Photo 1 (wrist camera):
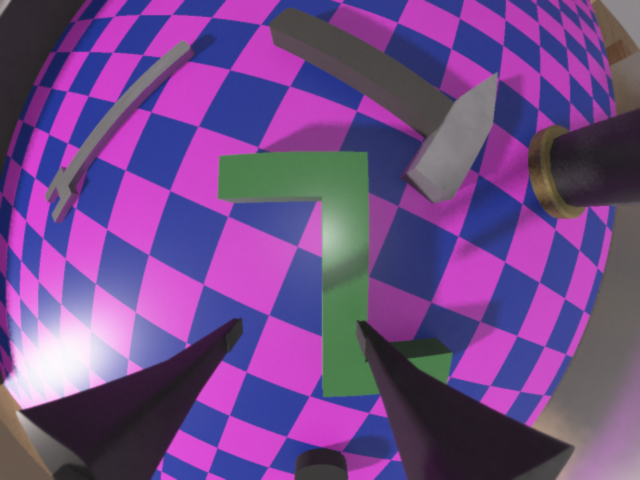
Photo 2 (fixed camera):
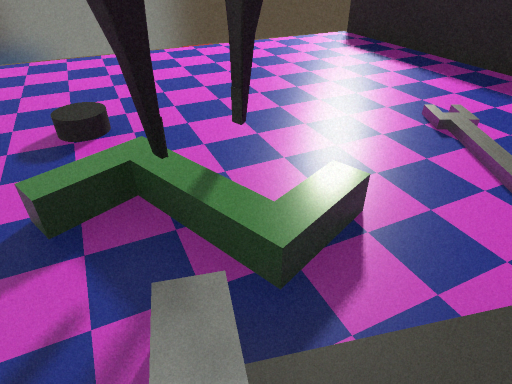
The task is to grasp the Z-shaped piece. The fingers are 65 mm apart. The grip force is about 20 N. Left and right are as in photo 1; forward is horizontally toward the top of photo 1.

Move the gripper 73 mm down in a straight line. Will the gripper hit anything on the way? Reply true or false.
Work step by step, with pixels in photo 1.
Path of the gripper's tip: [298, 327] to [304, 295]
Height above the table: 40 mm to -33 mm
After 12 mm, a finger hits the Z-shaped piece at [355, 313].
Answer: true
